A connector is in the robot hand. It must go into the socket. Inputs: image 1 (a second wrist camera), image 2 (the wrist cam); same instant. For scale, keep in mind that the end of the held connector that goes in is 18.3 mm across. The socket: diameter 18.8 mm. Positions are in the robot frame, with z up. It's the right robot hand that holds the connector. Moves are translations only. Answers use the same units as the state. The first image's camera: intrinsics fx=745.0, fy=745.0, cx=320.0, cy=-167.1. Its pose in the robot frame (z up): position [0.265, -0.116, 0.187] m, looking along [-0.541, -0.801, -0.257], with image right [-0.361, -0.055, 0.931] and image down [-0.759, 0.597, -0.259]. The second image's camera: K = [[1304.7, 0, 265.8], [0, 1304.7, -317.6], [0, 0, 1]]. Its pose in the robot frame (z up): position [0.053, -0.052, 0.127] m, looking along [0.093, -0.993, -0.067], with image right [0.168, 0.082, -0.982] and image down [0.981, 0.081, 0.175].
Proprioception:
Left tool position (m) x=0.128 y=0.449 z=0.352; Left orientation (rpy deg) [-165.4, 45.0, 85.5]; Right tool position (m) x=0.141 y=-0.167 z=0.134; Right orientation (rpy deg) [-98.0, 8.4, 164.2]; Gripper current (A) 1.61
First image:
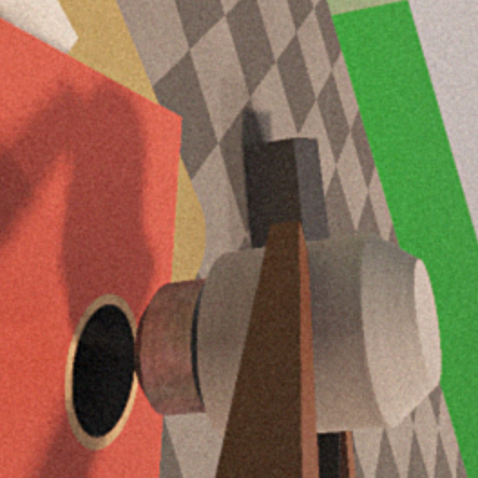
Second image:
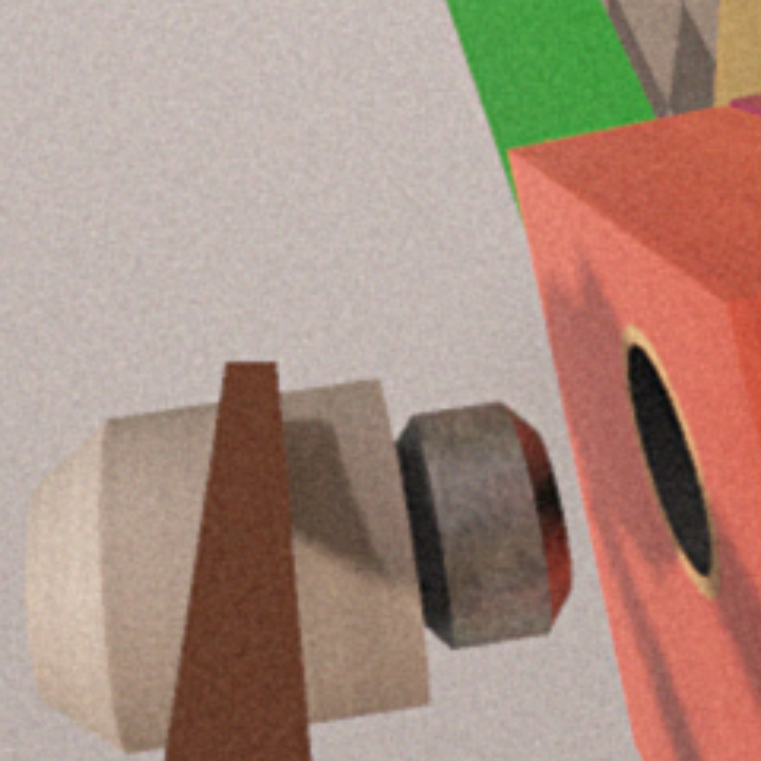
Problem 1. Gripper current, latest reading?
1.61 A

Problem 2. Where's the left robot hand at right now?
x=0.128 y=0.449 z=0.352

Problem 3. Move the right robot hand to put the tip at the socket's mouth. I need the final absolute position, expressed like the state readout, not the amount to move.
x=0.138 y=-0.166 z=0.123
